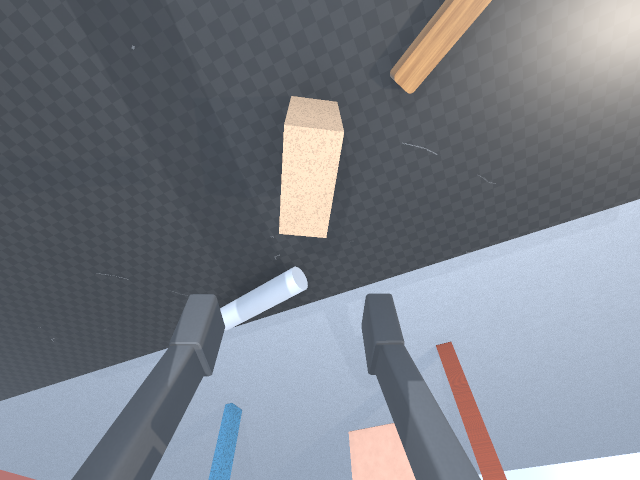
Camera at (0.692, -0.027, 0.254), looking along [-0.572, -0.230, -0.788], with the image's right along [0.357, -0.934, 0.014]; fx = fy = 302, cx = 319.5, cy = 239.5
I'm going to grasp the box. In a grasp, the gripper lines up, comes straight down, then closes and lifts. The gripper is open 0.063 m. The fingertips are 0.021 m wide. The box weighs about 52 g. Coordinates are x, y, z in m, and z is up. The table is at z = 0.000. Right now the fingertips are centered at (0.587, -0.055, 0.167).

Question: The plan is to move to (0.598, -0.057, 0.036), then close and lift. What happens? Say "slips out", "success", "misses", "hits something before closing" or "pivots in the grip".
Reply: success

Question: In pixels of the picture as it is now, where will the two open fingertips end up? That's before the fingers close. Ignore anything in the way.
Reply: (267, 166) and (349, 167)

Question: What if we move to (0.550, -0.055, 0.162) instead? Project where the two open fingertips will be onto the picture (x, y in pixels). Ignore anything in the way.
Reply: (211, 346) and (330, 346)

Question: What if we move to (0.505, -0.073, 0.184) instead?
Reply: (221, 429) and (332, 428)

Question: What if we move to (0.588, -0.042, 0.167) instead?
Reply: (191, 303) and (337, 303)

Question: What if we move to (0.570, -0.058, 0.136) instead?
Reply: (235, 286) and (347, 286)

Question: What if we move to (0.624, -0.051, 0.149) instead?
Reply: (236, 221) and (386, 221)

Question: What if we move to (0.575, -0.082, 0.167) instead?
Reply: (273, 339) and (401, 338)

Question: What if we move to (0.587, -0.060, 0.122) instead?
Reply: (249, 249) and (360, 249)
